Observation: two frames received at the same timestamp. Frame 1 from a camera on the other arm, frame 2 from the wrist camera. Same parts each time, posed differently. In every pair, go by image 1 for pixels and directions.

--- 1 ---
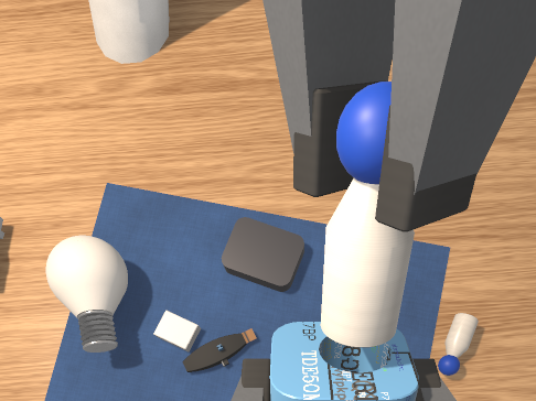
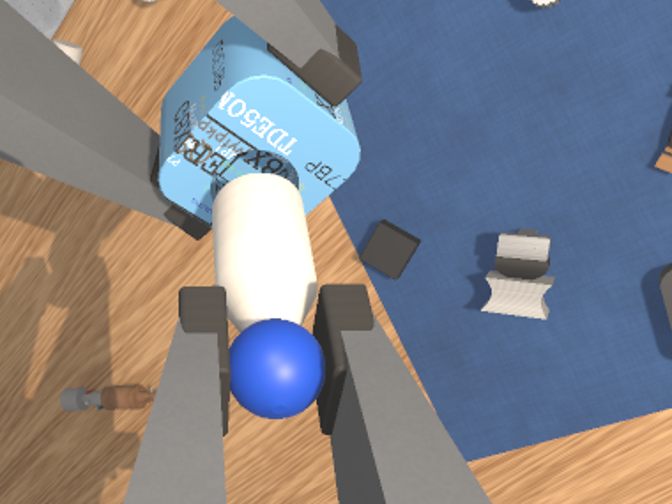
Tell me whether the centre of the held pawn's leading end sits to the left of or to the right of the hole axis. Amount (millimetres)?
0.0 mm
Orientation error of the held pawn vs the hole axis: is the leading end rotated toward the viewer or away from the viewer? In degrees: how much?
0°
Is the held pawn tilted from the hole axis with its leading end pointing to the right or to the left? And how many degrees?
0°
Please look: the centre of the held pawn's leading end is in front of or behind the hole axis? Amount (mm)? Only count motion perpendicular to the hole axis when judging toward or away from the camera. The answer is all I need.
0.0 mm
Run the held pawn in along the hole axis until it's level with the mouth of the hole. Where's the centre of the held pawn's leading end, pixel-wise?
(355, 350)

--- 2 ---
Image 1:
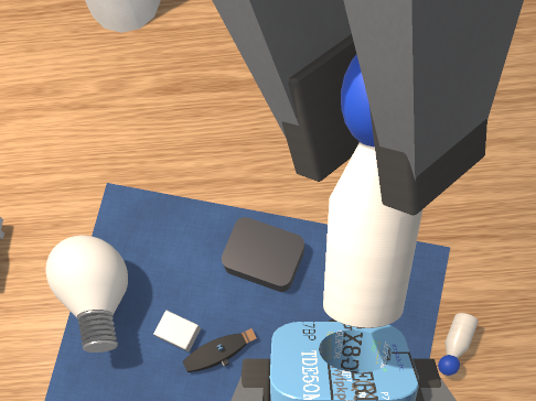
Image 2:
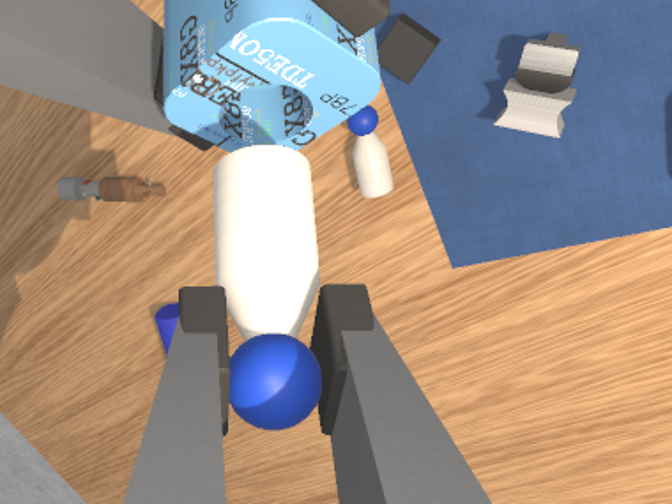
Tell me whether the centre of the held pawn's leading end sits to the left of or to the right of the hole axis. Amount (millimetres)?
Right, 0.5 mm
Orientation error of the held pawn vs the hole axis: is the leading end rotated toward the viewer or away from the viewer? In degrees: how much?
0°
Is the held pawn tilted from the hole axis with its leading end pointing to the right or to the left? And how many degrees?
0°
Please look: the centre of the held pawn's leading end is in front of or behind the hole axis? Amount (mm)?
In front, 1.9 mm
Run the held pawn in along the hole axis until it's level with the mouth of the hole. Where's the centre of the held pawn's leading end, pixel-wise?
(356, 354)

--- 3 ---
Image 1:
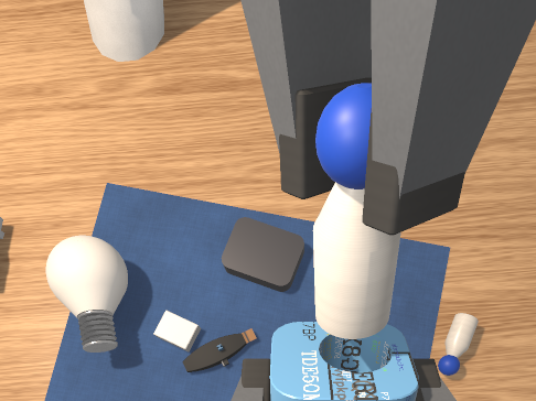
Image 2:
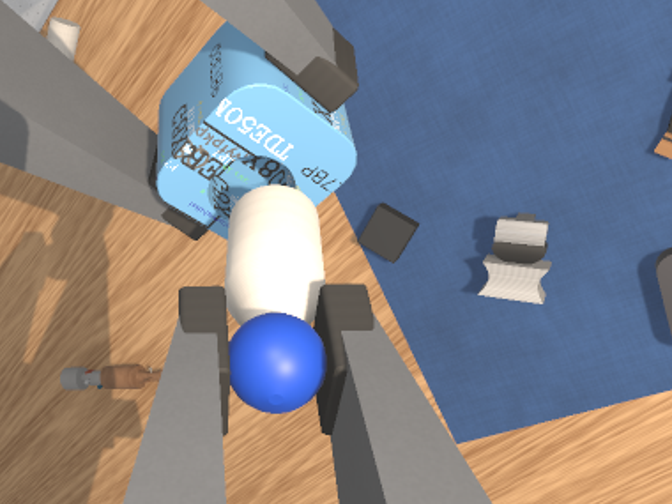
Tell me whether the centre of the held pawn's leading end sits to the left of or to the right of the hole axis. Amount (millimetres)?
Left, 1.8 mm
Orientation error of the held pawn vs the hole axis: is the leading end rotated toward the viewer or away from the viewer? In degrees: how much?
Away, 10°
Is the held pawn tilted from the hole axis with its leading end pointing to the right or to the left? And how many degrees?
Right, 2°
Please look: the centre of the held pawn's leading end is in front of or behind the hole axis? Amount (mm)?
Behind, 4.2 mm
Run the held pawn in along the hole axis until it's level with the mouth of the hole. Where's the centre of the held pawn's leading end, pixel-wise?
(349, 340)
